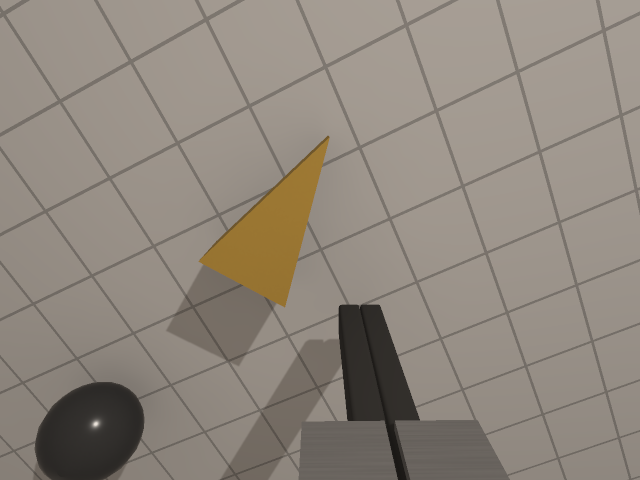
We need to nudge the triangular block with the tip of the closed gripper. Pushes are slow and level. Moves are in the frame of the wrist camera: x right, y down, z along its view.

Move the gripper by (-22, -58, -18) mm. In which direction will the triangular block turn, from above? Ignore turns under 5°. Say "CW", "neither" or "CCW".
CCW
